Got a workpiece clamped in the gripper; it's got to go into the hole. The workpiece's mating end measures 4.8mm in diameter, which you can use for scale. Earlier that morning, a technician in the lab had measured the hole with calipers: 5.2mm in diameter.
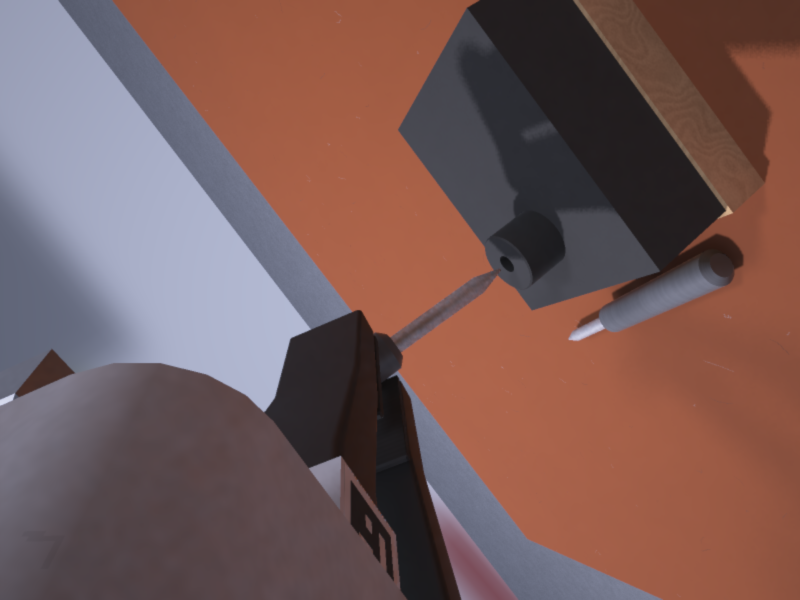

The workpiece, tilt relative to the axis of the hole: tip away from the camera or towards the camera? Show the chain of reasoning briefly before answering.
If it were straight, the workpiece would be seen about 62° from end-on
It's seen about 72° from end-on
Its tail end leans 72 - 62 = 10° away from the camera, so its tip points towards the camera
=> towards
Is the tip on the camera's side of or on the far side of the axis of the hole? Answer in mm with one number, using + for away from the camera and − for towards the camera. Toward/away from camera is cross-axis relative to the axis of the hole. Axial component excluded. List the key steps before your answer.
Tip at (500, 269), hole at (506, 264)
Gap along the axis ≈ 4.2 mm
Pushed straight in, it lands at (511, 260)
Its miss has a component of 5.5 px towards the camera
Scale that way ≈ 1.85 px/mm
Offset = 5.5 / 1.85 = 3.0 mm
=> -3.0
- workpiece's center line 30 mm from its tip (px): (408, 335)
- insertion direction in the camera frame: [0.76, -0.58, 0.31]
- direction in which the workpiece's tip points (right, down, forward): [0.81, -0.57, 0.14]
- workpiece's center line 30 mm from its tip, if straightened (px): (414, 337)
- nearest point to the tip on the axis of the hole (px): (496, 272)
